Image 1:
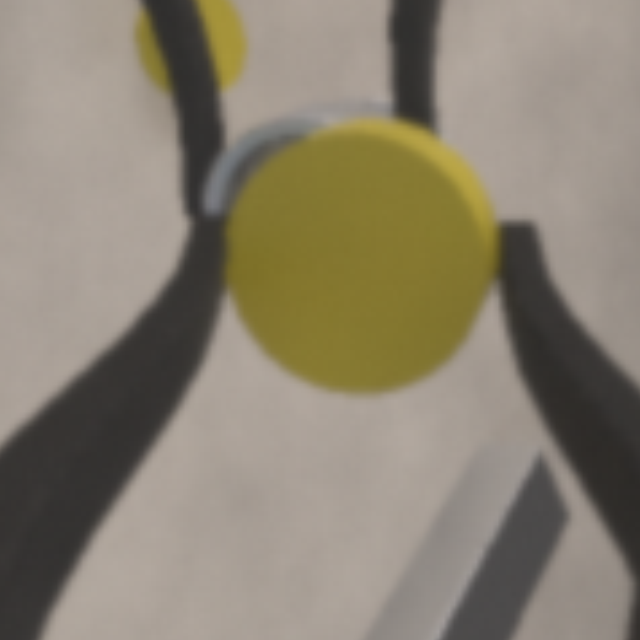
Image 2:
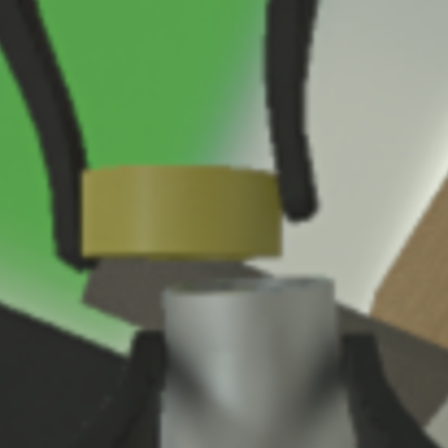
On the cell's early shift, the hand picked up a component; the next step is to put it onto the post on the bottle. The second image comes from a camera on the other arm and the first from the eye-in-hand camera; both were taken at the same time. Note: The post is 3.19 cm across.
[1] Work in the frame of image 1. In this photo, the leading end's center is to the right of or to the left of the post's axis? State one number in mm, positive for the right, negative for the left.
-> 13
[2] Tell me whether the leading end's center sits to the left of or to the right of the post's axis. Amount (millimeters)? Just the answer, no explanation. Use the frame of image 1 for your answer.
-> right, 13 mm
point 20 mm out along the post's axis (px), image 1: (267, 228)
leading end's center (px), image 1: (375, 242)
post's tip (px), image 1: (299, 215)
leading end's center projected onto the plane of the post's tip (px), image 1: (380, 238)
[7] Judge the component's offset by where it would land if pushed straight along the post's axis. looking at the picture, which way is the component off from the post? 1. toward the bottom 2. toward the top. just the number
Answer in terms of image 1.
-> 1
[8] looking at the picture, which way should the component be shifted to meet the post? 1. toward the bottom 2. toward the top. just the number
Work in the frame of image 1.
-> 2
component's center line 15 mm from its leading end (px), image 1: (353, 264)
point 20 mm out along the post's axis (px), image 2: (242, 175)
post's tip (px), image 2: (248, 283)
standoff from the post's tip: 5 mm
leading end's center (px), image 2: (183, 257)
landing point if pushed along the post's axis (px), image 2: (184, 284)
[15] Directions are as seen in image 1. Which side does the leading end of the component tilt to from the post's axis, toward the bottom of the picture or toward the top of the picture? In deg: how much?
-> up, 6°
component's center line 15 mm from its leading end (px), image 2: (183, 179)
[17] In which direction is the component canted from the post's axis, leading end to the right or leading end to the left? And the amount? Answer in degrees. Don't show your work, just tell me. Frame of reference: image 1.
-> right, 3°
